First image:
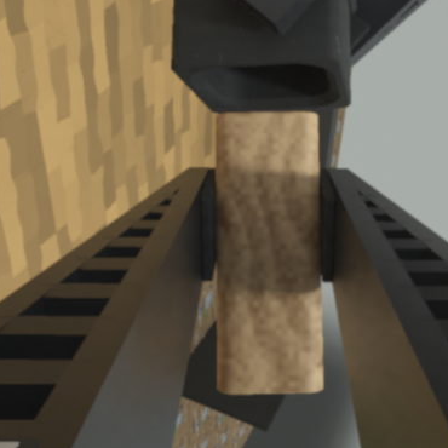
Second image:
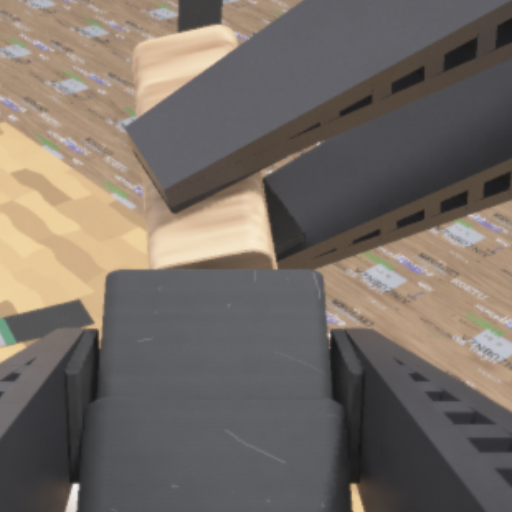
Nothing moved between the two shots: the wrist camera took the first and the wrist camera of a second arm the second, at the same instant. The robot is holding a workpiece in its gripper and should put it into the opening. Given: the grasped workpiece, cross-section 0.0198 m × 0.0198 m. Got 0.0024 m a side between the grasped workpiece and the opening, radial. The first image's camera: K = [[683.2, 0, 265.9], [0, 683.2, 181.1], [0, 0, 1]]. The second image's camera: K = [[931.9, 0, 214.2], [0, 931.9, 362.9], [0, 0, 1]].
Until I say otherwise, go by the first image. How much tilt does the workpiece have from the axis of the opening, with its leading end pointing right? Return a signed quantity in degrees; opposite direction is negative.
-1.3

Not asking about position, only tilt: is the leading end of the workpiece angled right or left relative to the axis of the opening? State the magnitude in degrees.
1.3° left

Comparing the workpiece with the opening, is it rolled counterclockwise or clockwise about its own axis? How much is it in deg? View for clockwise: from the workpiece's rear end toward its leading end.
10.8° clockwise

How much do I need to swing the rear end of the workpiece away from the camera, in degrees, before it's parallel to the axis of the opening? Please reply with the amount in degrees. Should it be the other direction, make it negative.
-5.5

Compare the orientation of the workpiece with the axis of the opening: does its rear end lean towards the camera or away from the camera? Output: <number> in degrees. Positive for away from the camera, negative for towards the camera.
5.5
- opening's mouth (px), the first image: (267, 89)
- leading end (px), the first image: (266, 120)
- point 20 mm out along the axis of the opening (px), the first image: (266, 185)
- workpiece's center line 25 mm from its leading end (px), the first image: (268, 244)
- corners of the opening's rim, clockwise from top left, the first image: (192, 73), (320, 65), (333, 104), (224, 109)
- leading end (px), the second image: (218, 293)
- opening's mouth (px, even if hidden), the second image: (214, 328)
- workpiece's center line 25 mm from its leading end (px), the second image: (204, 178)
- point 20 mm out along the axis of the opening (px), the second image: (214, 230)
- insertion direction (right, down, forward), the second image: [0.00, 0.86, -0.51]
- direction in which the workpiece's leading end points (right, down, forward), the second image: [0.10, 0.86, -0.51]
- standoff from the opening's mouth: 7 mm
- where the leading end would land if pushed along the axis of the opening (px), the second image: (218, 328)
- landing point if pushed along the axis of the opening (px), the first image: (266, 88)
